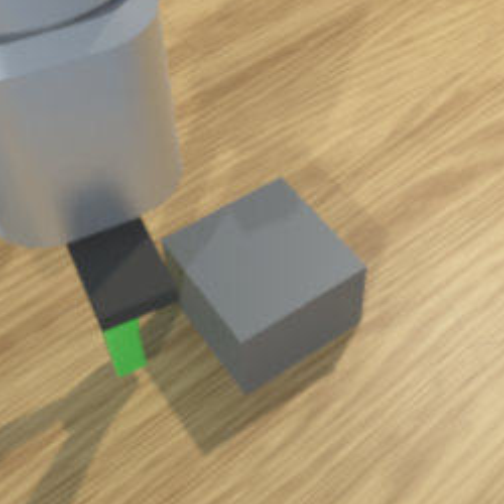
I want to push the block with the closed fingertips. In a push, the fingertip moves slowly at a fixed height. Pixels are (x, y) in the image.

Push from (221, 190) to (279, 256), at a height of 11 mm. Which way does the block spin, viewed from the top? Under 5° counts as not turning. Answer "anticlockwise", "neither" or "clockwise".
clockwise
